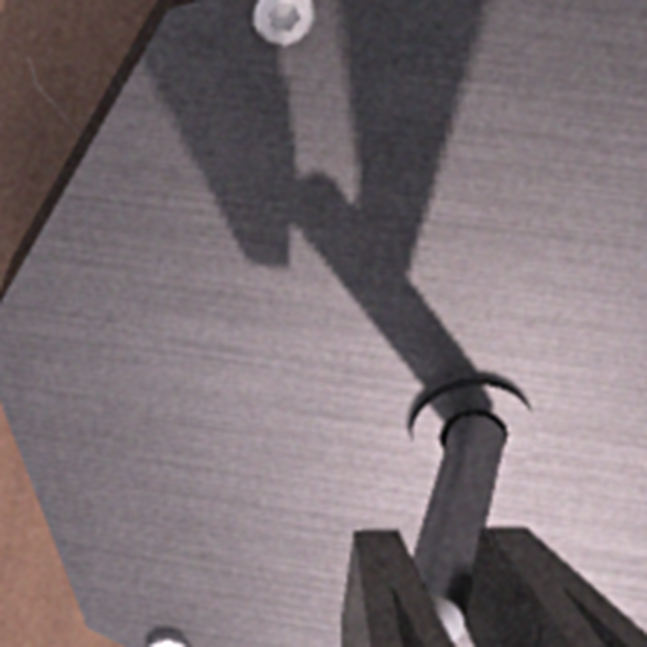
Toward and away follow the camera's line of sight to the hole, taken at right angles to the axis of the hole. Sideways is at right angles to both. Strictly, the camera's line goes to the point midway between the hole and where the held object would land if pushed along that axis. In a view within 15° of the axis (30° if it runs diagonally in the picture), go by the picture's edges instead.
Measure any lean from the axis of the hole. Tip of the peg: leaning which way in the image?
Right
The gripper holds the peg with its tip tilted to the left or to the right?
The tip is tilted to the right.
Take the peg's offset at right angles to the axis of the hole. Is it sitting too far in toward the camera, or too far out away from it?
Too far in toward the camera
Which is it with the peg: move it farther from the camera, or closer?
Move it farther from the camera, 1.6 mm.
